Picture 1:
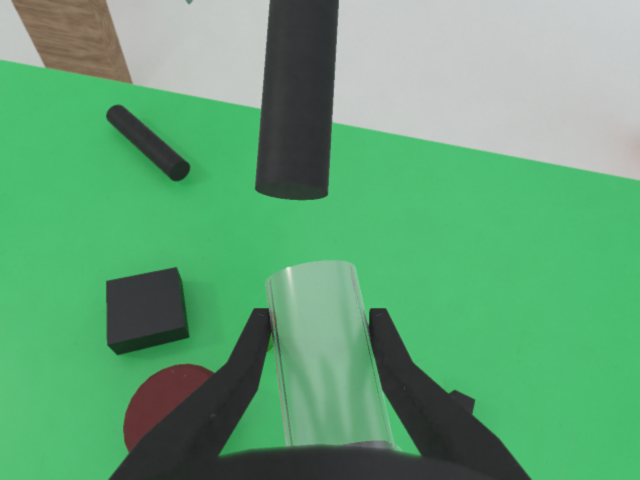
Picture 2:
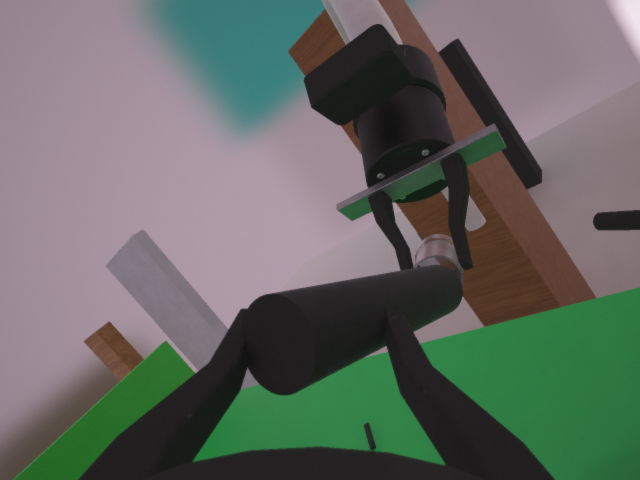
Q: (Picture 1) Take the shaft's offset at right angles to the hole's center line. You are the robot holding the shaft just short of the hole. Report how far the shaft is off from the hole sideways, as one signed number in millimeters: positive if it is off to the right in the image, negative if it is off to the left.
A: -2 mm

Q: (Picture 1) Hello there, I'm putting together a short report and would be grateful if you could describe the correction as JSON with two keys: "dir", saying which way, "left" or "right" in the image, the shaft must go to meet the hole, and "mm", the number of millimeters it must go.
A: {"dir": "right", "mm": 2}

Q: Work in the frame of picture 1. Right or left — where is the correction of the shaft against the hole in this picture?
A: Right

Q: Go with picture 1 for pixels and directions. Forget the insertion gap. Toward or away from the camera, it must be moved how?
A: Away from the camera

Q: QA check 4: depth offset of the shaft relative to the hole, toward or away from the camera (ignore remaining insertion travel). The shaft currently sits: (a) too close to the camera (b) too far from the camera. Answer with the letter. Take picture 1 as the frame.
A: a

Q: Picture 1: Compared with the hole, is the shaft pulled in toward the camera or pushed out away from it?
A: Pulled in

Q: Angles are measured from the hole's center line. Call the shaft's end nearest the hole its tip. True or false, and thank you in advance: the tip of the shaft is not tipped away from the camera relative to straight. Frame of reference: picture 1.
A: False

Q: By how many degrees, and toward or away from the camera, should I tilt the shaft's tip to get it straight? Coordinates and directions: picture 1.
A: 15 degrees, toward the camera.

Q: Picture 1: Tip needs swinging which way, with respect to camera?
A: Toward the camera.

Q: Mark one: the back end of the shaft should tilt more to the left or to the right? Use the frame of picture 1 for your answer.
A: left

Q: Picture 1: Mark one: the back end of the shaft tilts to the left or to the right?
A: right

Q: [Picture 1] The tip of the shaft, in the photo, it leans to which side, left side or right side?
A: left
